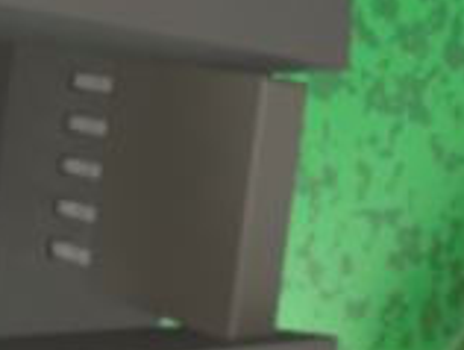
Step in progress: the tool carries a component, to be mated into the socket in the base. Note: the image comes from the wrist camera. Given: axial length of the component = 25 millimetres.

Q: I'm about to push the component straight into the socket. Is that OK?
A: Yes. It's lined up and straight, so push it straight in.
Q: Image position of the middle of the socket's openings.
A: [67, 165]
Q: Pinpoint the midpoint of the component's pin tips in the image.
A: [68, 164]
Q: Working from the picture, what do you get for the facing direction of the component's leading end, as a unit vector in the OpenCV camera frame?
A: [-0.76, -0.13, 0.63]
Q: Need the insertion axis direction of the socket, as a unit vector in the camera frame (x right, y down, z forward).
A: [-0.77, -0.13, 0.63]
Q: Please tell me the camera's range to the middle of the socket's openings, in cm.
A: 10.7 cm
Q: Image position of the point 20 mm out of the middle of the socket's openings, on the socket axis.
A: [228, 201]
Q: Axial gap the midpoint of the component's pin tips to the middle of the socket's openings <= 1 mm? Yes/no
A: yes
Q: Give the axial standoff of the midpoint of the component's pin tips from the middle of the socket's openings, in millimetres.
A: 0 mm
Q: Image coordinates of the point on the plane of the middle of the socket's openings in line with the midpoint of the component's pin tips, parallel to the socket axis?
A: [67, 164]
